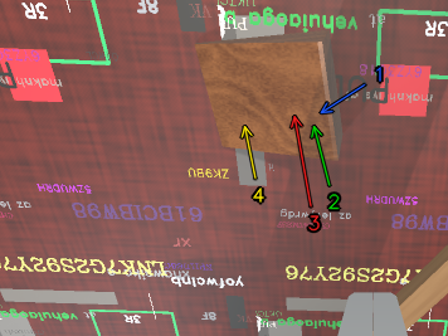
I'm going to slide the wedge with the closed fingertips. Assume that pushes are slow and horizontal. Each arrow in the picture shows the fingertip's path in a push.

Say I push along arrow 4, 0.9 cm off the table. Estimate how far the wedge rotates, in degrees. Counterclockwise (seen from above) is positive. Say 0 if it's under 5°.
-14
